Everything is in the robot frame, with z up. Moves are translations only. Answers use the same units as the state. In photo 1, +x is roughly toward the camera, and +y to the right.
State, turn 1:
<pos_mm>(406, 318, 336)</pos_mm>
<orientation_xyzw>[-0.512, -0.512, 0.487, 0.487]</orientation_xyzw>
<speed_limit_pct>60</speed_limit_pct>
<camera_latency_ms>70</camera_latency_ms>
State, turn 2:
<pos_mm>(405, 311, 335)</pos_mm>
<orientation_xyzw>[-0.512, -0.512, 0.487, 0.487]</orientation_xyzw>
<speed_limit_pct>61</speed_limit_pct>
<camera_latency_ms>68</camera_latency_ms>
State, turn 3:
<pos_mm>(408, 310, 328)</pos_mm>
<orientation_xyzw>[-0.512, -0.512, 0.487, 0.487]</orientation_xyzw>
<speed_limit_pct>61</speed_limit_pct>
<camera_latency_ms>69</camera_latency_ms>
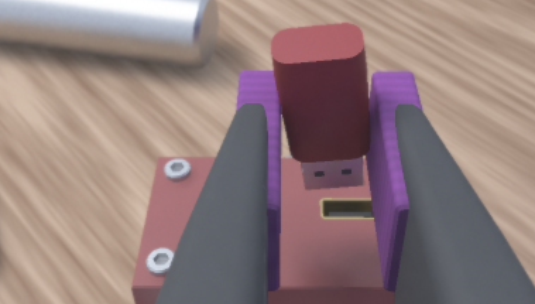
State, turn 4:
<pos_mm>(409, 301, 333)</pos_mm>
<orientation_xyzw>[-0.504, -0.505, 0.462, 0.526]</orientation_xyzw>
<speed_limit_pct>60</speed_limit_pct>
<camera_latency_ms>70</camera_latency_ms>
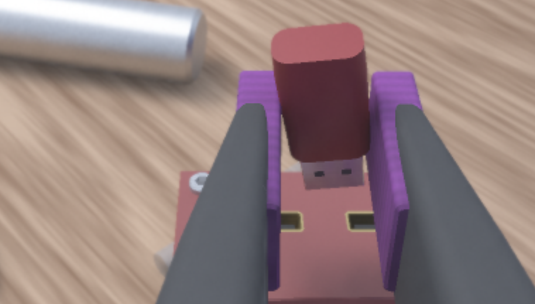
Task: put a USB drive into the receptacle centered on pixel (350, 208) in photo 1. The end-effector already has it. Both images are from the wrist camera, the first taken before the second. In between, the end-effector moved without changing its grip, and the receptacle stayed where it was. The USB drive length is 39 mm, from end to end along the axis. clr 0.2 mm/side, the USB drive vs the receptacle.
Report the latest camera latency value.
70 ms
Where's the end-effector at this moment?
(409, 301, 333)
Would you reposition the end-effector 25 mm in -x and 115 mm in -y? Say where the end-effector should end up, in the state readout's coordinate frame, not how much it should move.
(384, 186, 333)
